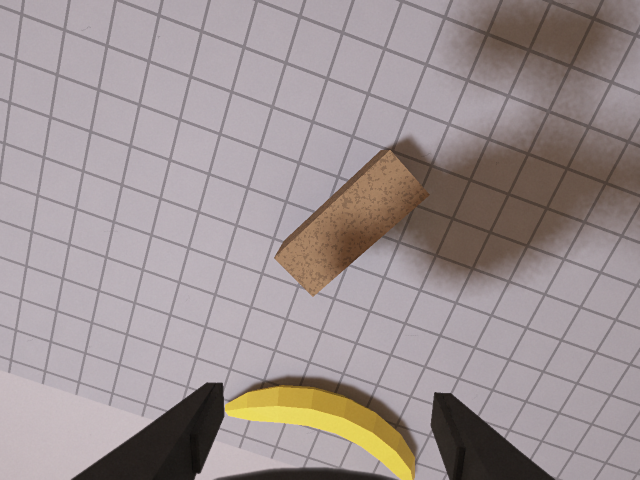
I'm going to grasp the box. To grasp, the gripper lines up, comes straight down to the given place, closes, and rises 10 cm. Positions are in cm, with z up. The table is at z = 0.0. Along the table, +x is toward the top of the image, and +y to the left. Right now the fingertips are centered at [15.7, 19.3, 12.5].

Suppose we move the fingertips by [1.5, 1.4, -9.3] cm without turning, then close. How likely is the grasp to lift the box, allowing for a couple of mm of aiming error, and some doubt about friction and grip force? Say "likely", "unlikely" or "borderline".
unlikely
